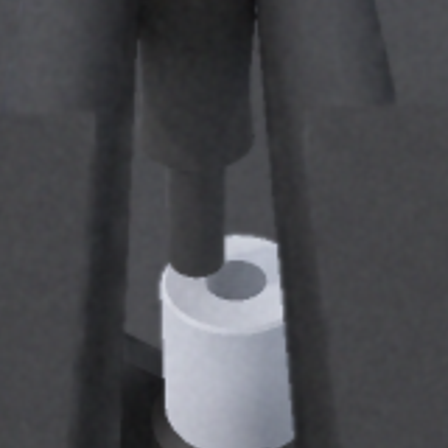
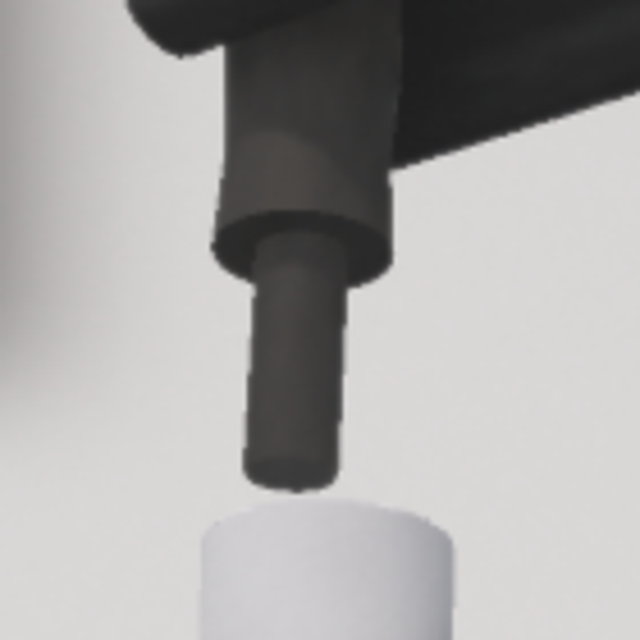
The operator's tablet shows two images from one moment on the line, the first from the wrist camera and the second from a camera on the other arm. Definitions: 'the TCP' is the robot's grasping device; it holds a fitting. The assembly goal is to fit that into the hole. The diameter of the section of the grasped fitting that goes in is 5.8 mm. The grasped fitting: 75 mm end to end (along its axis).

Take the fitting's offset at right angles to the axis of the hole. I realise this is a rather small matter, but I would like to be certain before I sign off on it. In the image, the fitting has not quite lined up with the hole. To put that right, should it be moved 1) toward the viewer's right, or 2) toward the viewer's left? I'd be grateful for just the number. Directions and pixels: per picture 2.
1
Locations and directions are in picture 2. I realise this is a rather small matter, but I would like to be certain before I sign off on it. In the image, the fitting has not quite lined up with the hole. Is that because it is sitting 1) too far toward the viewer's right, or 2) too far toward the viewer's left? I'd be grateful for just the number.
2
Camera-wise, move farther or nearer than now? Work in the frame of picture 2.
Farther
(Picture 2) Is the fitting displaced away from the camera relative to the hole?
No
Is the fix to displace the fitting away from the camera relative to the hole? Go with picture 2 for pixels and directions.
Yes
